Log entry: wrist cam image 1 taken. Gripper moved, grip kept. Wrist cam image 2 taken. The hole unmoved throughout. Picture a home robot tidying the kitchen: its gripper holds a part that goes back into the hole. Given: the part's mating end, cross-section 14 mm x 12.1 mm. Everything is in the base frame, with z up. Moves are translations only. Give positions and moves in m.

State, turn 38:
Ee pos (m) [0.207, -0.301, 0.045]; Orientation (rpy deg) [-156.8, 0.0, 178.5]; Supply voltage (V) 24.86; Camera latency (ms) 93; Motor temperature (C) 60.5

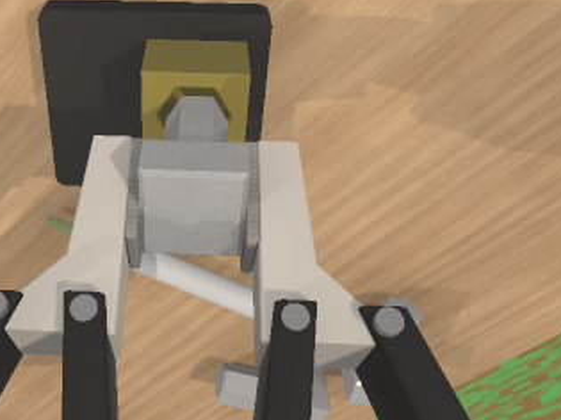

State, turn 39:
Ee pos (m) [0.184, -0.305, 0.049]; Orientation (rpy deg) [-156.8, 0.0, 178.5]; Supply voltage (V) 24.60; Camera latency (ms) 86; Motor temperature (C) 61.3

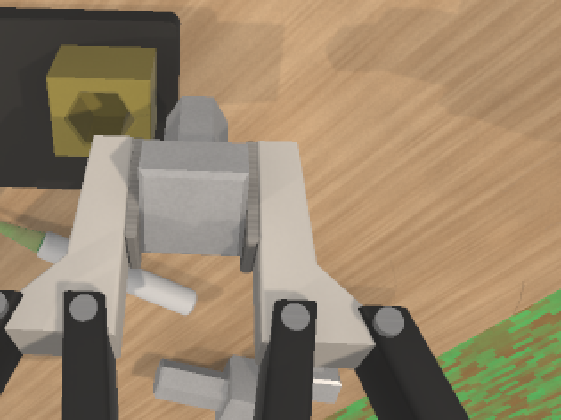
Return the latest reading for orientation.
[-156.8, 0.0, 178.5]

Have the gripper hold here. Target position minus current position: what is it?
[0.000, 0.000, 0.000]

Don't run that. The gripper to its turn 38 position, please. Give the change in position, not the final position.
[0.023, 0.004, -0.004]
